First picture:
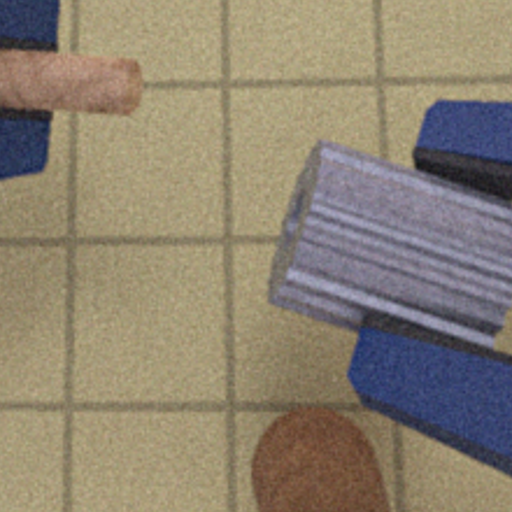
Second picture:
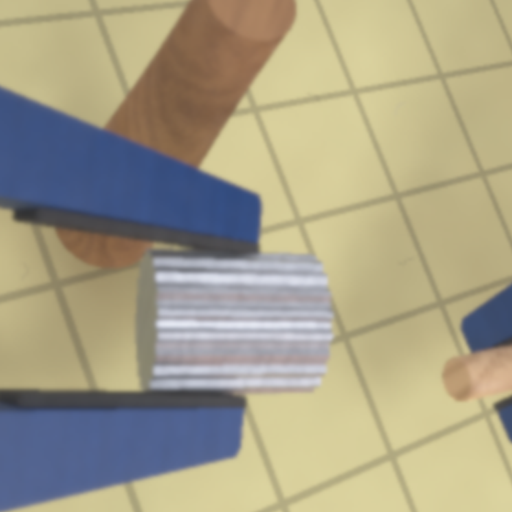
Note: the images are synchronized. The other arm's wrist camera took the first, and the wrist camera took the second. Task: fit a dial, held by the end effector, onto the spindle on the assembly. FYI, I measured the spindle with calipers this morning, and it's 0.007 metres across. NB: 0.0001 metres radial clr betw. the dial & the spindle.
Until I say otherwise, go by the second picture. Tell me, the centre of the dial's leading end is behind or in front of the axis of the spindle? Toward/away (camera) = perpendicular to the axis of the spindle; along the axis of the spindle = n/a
Behind
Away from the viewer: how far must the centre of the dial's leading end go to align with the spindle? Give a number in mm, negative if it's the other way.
-8.9
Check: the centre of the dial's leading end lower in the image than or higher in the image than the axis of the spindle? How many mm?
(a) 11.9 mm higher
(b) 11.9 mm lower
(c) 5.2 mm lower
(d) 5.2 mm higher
a
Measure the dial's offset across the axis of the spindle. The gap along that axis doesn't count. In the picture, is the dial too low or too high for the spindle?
It's too high in the picture.
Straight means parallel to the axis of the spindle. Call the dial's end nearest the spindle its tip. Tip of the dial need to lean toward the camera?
No
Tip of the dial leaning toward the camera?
Yes
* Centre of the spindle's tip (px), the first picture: (134, 87)
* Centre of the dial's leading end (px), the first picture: (294, 219)
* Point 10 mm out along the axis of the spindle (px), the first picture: (215, 93)
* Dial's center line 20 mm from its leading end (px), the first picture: (456, 274)
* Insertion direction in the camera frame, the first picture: [-0.96, -0.06, 0.28]
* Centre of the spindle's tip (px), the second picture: (456, 379)
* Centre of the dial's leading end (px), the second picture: (309, 323)
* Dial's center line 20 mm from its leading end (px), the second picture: (171, 321)
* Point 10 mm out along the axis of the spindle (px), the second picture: (410, 389)
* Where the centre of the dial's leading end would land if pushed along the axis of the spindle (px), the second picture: (403, 310)
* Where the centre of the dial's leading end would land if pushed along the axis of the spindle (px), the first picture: (138, 203)
